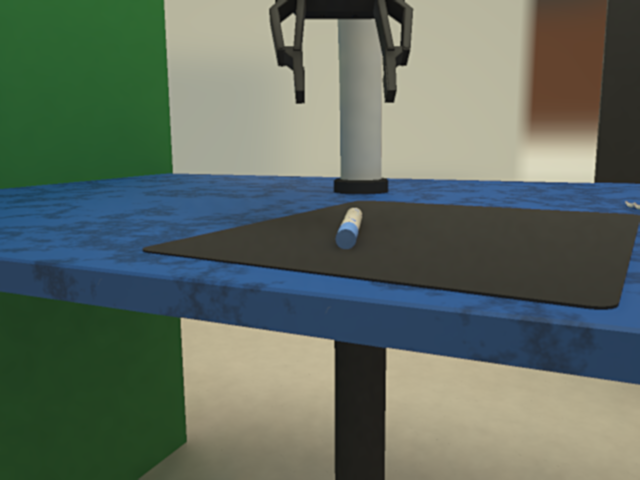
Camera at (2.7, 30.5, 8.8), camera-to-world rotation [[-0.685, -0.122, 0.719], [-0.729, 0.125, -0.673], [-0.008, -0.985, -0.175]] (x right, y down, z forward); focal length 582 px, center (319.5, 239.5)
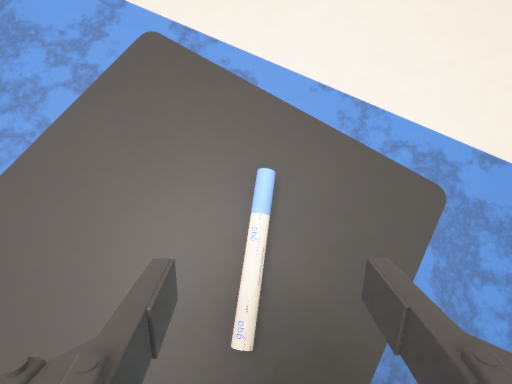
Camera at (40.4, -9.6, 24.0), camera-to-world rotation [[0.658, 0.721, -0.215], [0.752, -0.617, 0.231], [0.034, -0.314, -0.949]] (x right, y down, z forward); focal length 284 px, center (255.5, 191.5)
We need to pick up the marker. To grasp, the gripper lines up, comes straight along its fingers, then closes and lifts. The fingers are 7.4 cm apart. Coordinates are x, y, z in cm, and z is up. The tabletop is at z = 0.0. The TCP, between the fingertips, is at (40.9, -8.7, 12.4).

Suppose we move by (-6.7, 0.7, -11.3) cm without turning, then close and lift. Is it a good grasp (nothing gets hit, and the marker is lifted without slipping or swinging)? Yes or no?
No

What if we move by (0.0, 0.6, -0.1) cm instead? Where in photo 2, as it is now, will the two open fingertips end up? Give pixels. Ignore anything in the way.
(189, 269) and (372, 268)

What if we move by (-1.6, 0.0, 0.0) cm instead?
(152, 247) and (334, 247)

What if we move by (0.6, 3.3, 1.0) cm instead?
(250, 231) and (441, 231)

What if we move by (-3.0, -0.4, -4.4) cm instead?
(157, 243) and (289, 243)

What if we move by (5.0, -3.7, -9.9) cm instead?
(210, 382) and (323, 380)

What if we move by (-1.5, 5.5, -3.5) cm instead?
(255, 192) and (384, 192)

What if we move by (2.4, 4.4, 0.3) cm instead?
(299, 250) and (480, 250)
